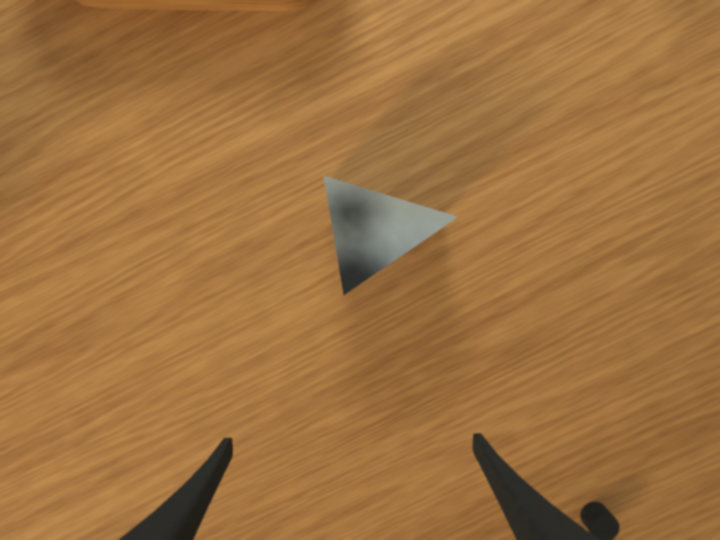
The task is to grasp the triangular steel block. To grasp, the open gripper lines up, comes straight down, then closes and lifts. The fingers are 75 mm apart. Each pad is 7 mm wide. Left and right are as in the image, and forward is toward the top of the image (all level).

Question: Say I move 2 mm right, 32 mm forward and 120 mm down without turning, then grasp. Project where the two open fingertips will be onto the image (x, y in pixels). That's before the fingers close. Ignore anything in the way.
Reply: (289, 283) and (420, 281)

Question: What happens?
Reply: It slips out of the fingers as they lift.

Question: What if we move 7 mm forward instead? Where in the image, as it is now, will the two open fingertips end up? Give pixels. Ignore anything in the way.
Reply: (232, 426) and (473, 422)

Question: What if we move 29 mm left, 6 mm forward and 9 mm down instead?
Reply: (151, 414) and (378, 410)

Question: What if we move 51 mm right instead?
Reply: (394, 444) and (631, 440)

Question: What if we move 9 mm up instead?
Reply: (225, 462) and (481, 458)

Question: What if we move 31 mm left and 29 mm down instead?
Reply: (170, 406) and (370, 403)

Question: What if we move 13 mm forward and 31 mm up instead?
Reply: (196, 462) and (509, 456)

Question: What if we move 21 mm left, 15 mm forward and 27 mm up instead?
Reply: (114, 445) and (419, 440)

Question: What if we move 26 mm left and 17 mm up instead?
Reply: (118, 480) and (394, 474)
